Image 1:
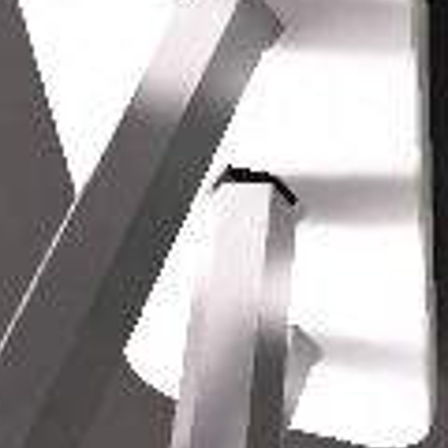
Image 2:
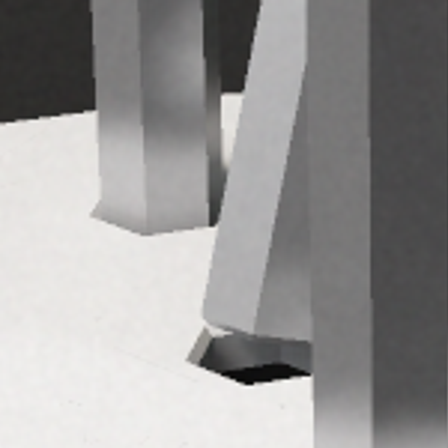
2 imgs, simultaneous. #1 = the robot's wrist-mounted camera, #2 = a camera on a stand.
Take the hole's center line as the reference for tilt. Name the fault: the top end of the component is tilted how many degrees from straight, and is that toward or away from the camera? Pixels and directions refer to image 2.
14 degrees away from the camera
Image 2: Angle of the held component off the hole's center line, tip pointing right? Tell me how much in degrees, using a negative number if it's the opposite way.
-12
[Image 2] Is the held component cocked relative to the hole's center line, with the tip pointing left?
yes
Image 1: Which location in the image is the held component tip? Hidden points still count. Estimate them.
(250, 210)
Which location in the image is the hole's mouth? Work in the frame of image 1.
(255, 200)
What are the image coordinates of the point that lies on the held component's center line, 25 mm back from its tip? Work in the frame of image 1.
(230, 399)
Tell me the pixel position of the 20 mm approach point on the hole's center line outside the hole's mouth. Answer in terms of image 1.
(183, 364)
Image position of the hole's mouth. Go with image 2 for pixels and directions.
(264, 348)
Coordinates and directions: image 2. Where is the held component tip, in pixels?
(264, 331)
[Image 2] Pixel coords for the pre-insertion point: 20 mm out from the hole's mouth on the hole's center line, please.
(258, 68)
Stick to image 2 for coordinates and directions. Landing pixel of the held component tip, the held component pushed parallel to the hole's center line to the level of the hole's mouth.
(264, 348)
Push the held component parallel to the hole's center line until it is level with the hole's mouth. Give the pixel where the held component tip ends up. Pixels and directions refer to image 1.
(255, 200)
